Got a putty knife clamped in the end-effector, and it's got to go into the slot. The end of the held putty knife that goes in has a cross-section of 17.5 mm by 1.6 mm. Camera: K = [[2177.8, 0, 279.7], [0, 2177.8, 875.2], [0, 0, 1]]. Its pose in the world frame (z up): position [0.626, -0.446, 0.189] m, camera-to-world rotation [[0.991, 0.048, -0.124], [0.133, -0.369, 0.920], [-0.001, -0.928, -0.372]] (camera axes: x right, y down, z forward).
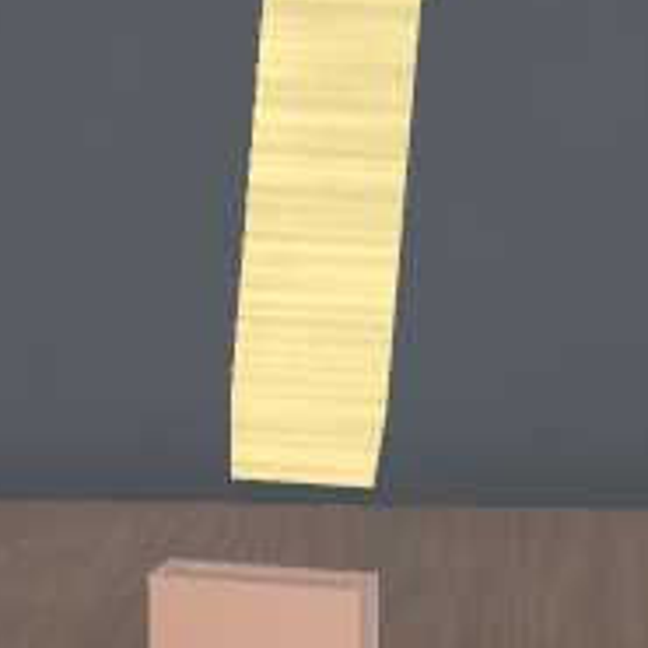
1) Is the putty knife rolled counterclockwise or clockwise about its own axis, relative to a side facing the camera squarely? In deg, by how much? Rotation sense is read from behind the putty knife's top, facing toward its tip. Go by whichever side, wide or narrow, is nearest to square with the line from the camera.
6° clockwise

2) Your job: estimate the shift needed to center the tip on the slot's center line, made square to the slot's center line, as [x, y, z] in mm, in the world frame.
[-2.5, -13.6, 0.0]

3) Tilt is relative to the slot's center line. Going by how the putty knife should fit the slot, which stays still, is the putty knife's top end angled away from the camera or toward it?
The top end is angled 19 degrees away from the camera.

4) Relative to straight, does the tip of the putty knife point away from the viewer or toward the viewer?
toward

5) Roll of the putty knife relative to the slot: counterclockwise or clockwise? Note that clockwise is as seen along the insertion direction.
Counterclockwise

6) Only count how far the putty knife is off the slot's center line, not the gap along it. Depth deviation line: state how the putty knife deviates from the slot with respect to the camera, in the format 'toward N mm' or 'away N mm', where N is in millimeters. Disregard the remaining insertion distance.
away 13 mm

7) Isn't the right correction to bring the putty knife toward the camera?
Yes

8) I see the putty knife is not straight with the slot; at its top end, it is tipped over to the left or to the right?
It is tipped to the right.

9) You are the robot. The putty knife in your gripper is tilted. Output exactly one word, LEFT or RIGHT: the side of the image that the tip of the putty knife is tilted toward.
LEFT

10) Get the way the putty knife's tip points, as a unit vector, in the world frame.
[-0.04, -0.34, -0.94]

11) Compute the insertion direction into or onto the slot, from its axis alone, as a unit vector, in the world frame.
[0.00, 0.00, -1.00]

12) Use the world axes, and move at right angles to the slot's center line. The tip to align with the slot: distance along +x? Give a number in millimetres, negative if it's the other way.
-3
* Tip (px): (302, 482)
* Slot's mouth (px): (263, 574)
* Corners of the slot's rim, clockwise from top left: (170, 572), (182, 564), (356, 576), (347, 585)
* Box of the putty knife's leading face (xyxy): [231, 477, 372, 488]
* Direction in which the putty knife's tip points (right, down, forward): [-0.08, 1.00, 0.04]

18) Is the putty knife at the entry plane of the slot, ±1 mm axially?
No
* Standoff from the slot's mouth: 7 mm
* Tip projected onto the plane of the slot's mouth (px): (301, 546)
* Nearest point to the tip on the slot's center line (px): (263, 507)
